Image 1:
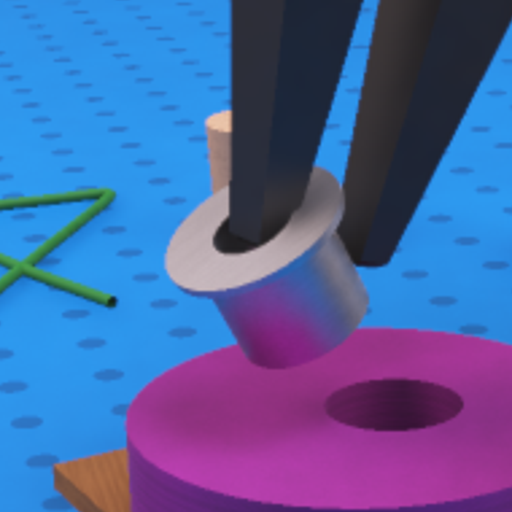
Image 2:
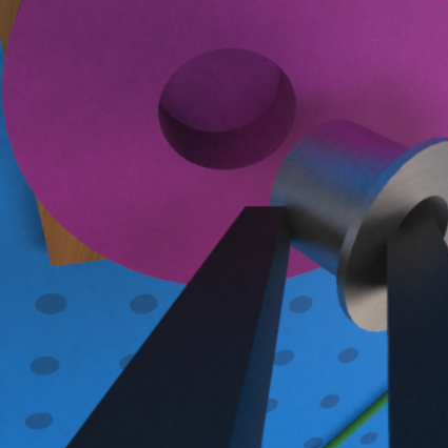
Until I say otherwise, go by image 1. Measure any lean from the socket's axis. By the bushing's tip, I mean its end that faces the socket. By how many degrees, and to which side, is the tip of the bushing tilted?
22° to the right

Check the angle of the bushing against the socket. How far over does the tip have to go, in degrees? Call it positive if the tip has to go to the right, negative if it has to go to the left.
-22°

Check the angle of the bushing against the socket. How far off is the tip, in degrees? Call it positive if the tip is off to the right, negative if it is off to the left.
+22°

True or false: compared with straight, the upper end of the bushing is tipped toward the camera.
True

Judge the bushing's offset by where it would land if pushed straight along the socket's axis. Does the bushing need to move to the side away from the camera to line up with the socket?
Yes

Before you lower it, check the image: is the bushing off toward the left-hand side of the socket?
Yes
